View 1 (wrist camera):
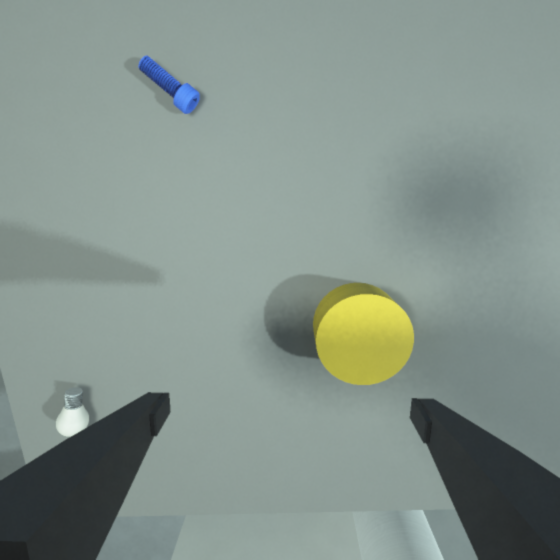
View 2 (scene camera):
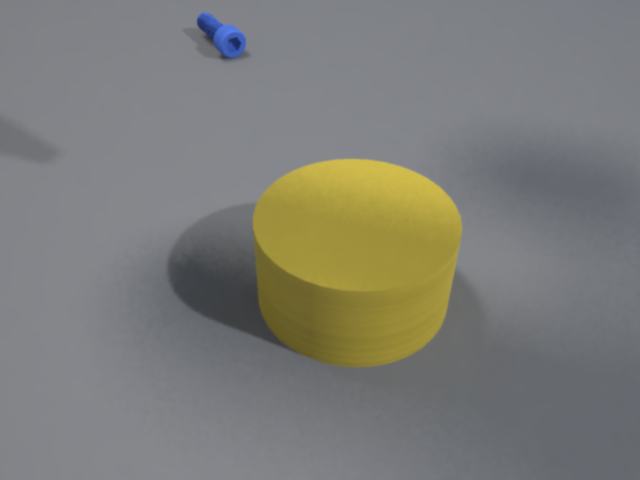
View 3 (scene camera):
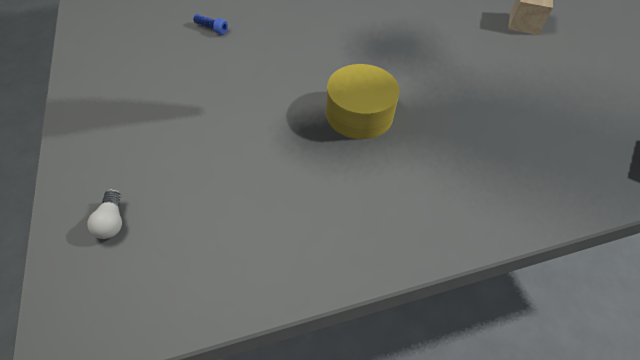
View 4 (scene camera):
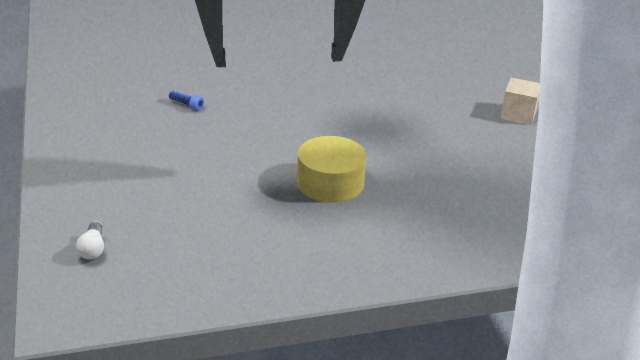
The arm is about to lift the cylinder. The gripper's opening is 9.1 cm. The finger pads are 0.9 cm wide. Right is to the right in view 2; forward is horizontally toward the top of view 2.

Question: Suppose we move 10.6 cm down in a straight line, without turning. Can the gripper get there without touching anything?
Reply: No
